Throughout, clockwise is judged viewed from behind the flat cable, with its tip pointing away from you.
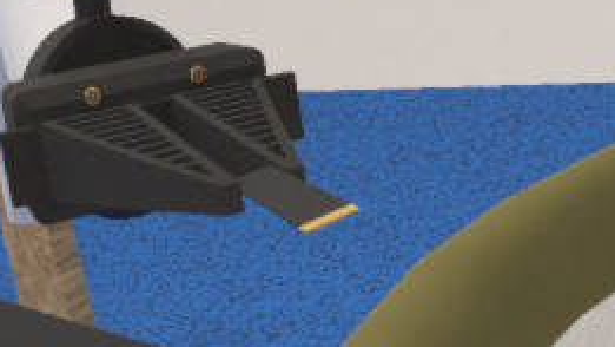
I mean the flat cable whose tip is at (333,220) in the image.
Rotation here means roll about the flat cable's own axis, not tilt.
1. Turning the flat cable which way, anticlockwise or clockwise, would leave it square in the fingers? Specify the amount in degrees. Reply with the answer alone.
8° anticlockwise
